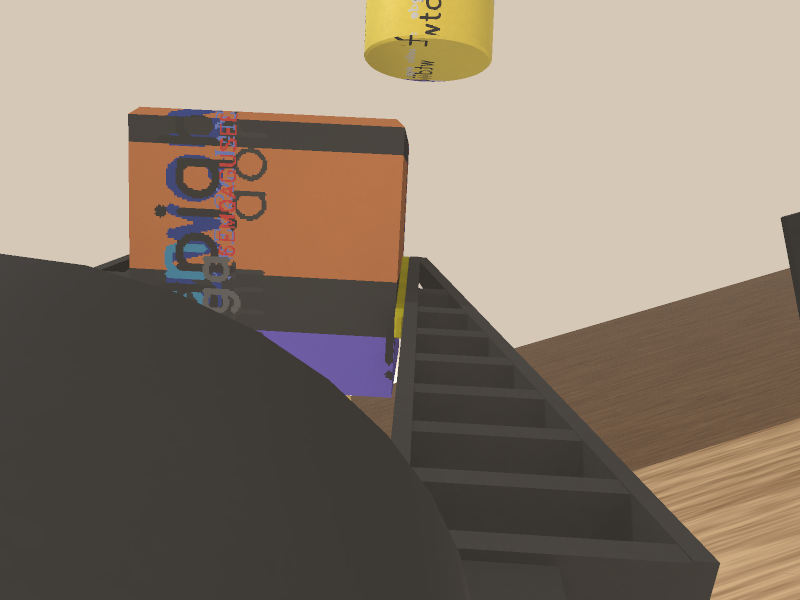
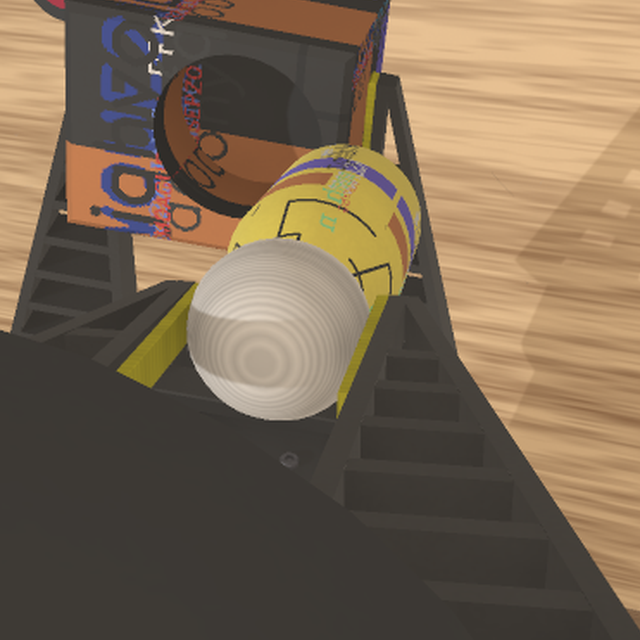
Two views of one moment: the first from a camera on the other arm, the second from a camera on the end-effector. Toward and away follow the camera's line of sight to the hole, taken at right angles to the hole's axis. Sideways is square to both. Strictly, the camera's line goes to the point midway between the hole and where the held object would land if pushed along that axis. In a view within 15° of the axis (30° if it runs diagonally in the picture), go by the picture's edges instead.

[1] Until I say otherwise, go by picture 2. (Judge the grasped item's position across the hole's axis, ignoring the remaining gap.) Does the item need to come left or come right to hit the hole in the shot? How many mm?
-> Left, 24.1 mm

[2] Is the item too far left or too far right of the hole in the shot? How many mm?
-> Right, 24.1 mm

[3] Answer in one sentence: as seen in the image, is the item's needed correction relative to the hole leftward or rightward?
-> Its needed correction is leftward.

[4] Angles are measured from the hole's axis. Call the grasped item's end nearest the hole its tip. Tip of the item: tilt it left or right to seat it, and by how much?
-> Left by 3.8°

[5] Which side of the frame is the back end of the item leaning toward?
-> Left

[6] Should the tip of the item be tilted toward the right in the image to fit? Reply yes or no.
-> no

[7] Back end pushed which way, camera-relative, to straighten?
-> Away from the camera.
